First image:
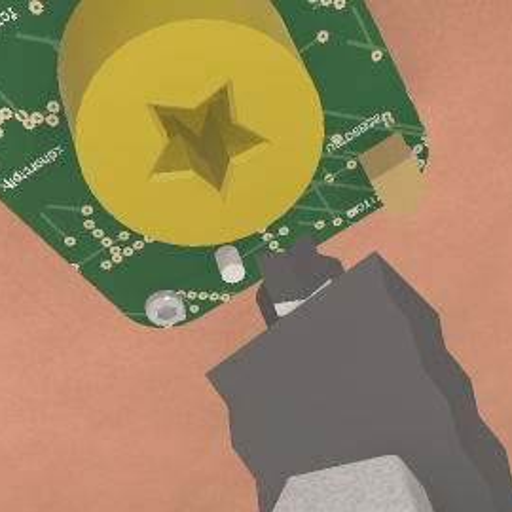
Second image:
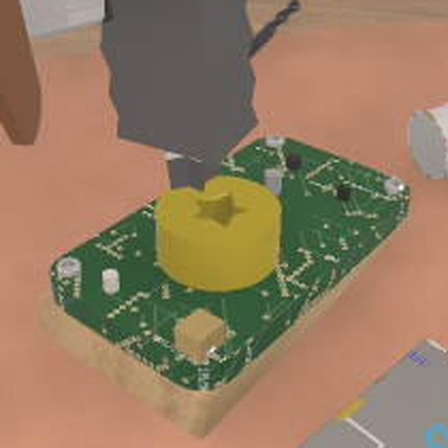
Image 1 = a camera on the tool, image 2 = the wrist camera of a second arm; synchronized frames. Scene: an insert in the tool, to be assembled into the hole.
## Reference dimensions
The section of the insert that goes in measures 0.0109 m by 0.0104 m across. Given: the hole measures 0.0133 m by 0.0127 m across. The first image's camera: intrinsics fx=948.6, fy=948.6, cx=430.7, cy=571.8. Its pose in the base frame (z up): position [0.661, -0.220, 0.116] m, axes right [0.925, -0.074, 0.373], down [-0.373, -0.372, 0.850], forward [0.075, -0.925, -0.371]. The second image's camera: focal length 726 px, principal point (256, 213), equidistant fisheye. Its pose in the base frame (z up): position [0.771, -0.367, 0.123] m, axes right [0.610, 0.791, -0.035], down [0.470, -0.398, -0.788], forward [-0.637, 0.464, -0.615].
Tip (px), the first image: (292, 267)
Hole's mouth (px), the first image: (205, 144)
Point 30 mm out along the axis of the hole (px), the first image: (274, 329)
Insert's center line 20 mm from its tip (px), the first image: (352, 404)
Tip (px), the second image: (193, 177)
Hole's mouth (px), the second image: (218, 207)
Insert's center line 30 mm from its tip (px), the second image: (176, 42)
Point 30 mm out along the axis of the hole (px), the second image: (218, 81)
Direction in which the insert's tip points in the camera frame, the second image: [0.05, 0.78, 0.63]
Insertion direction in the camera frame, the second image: [-0.03, 0.84, 0.55]
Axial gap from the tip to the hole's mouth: 13 mm
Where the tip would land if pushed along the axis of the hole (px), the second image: (194, 230)
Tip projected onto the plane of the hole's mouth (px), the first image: (263, 196)
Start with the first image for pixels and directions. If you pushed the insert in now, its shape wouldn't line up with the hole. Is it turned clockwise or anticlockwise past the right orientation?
It's turned anticlockwise past it.
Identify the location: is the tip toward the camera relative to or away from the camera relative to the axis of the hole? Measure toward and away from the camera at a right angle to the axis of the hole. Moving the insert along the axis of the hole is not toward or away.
Away
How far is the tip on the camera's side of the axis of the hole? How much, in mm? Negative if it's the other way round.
-9
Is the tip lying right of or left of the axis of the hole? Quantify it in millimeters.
Right, 4 mm
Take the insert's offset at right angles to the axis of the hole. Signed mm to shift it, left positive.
4 mm
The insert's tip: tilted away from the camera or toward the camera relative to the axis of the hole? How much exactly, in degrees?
Toward, 7°
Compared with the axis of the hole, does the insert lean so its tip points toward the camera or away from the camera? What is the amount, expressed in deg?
Toward, 7°
